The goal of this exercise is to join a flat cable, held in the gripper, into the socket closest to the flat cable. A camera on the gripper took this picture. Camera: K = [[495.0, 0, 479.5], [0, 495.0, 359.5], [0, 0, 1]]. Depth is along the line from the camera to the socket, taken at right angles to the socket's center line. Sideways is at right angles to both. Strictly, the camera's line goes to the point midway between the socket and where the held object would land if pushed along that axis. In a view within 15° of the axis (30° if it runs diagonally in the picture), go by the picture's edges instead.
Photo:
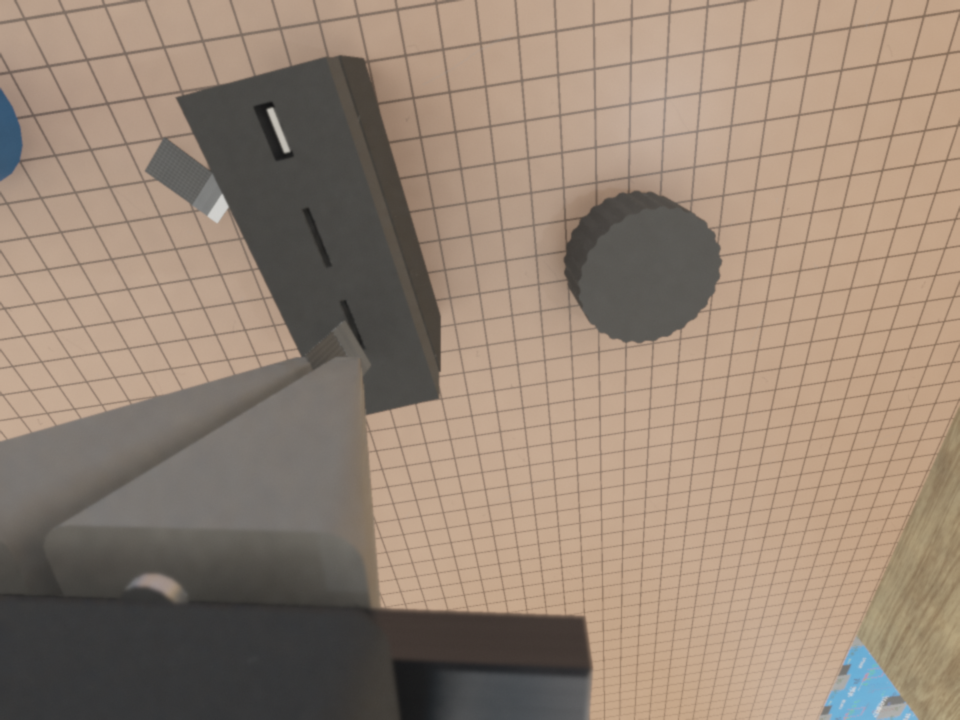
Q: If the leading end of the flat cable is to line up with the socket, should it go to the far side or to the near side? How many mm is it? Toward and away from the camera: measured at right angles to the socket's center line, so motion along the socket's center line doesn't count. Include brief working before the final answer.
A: Leading end at (357, 343), socket at (352, 325)
Gap along the axis ≈ 1.7 mm
Pushed straight in, it lands at (358, 340)
Its miss has a component of 12.7 px to the far side
Scale that way ≈ 3.0 px/mm
Offset = 12.7 / 3.0 = 4.2 mm
So: near side, 4.2 mm
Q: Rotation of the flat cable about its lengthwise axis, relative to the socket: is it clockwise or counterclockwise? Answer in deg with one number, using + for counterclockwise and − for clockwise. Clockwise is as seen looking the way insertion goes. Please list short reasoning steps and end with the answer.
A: Across its leading end, its midline runs from (343, 320) to (370, 365)
Matched to the socket, that would run from (349, 319) to (365, 367)
So it's rolled about 13° counterclockwise
So: 13
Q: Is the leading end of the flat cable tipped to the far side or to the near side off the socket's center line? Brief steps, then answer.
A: Leading end at (357, 343)
10 mm back along its center line: (346, 355)
If it were straight, that would be at (352, 360)
The difference has a component of 2.9 px to the near side
At about 3.11 px/mm, that's 2.9 / 3.11 = 0.9 mm
Its rear end leans asin(0.9 / 10) = 5° that way, so its leading end points to the far side
So: far side
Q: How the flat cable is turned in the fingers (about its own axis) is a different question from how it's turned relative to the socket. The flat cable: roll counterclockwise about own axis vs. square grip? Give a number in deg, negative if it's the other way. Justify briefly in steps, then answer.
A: Across its leading end, its midline runs from (343, 320) to (370, 365)
Square in the fingers, that would run from (354, 318) to (360, 367)
So it's rolled about 24° counterclockwise
So: 24
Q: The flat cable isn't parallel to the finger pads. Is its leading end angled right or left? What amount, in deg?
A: 0 degrees
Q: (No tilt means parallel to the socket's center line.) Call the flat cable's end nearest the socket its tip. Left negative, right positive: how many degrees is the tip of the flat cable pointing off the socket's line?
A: 11°
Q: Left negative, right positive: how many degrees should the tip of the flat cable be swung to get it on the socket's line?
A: -11°
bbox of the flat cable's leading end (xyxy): [342, 320, 371, 366]
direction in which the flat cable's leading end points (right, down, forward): [0.07, -0.37, 0.93]
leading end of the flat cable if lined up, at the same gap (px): (351, 328)
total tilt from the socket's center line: 12 degrees
